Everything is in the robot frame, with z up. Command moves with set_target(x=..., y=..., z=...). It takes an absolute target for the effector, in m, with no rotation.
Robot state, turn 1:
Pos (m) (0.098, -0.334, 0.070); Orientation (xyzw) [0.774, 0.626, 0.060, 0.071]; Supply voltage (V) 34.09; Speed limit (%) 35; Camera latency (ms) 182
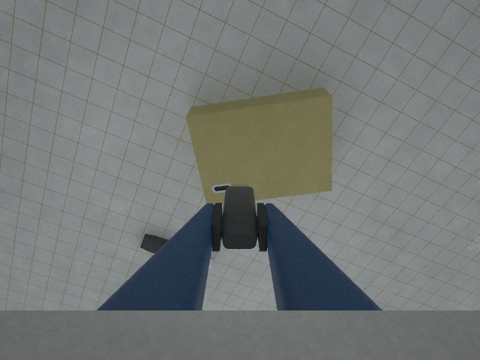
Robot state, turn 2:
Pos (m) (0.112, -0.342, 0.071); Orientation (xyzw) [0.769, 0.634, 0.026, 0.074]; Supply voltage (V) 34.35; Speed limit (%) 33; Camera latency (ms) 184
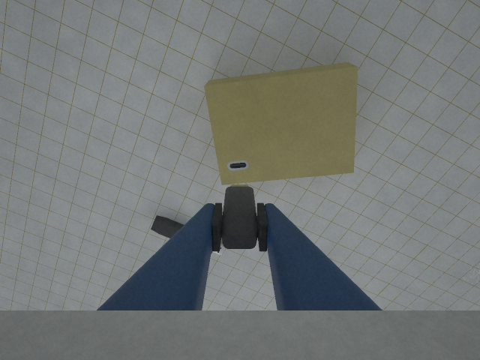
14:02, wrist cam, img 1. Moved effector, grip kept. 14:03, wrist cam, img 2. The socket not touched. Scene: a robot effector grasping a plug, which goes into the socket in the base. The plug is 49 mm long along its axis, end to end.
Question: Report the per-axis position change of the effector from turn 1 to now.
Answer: (0.014, -0.008, 0.001)
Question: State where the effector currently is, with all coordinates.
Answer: (0.112, -0.342, 0.071)
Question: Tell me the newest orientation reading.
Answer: [0.769, 0.634, 0.026, 0.074]
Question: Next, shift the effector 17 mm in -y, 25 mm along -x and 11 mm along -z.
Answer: set_target(x=0.087, y=-0.359, z=0.060)
